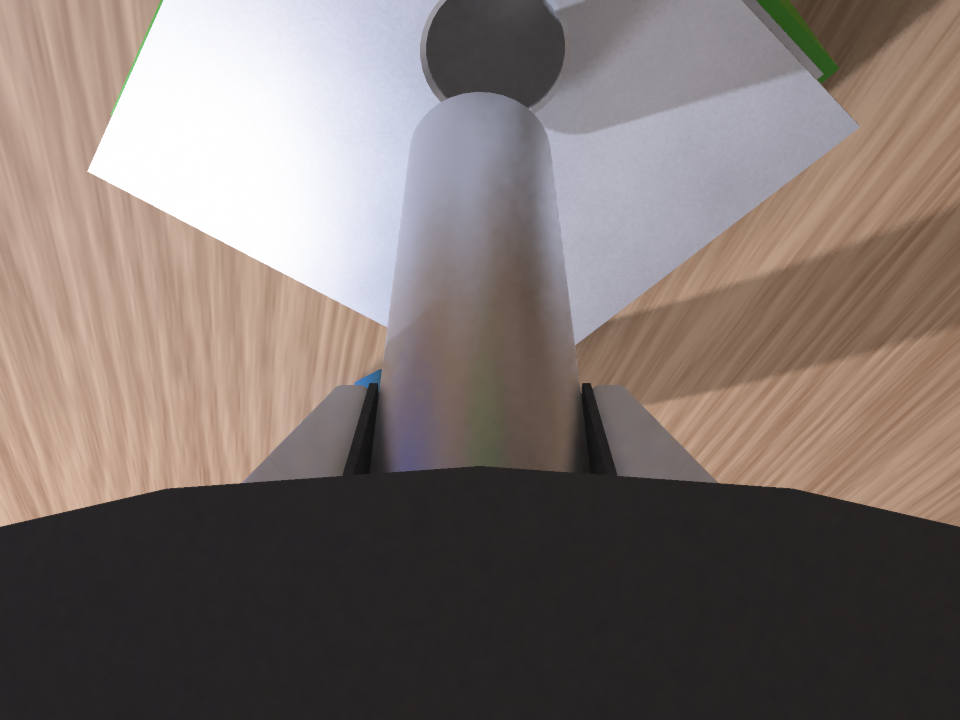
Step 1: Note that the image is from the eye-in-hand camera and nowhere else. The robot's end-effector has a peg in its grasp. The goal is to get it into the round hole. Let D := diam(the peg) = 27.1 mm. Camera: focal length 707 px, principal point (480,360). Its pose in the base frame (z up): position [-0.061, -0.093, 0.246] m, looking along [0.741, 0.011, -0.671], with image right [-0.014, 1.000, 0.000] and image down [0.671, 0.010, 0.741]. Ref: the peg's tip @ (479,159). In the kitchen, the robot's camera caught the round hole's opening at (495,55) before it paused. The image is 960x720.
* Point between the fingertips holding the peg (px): (480,414)
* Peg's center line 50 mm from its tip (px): (479,351)
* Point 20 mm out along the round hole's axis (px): (497,105)
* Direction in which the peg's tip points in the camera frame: [0.00, -0.74, 0.67]
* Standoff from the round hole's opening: 20.4 mm
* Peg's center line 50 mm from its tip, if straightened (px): (479,351)

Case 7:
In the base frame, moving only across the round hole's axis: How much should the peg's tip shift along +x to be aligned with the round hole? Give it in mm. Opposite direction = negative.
-10.8

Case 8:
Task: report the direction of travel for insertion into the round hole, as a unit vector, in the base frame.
[0.00, 0.00, -1.00]

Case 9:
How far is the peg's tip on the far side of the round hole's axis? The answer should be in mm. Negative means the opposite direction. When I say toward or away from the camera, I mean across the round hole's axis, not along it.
+10.7

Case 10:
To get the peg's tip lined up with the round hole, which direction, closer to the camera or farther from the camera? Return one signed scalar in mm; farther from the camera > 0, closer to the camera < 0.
-10.7
